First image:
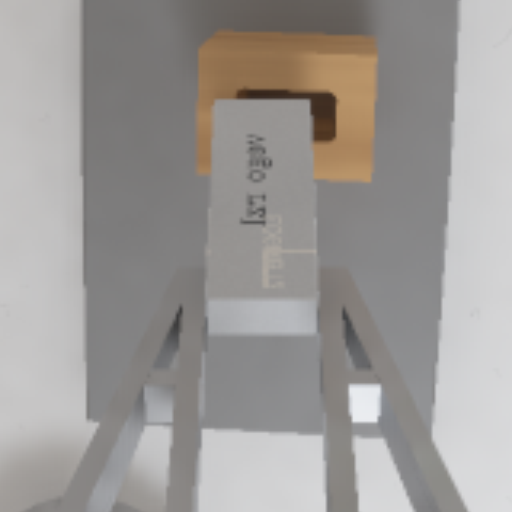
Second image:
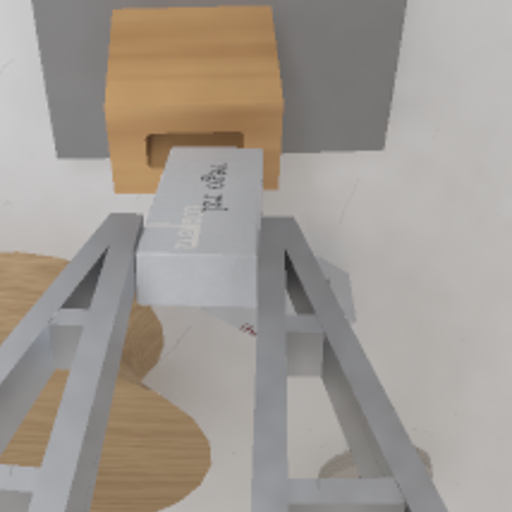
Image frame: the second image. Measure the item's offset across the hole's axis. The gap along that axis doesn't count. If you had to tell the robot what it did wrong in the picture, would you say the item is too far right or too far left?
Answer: I'd say it's too far right.
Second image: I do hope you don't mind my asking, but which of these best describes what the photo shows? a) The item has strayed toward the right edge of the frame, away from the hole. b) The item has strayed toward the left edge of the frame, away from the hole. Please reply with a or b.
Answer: a
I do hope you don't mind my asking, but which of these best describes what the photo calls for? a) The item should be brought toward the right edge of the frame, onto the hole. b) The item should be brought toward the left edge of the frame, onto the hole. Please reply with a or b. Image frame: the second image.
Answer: b
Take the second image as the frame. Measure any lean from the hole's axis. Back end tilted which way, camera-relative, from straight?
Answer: Toward the camera.
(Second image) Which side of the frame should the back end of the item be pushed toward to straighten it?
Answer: Right
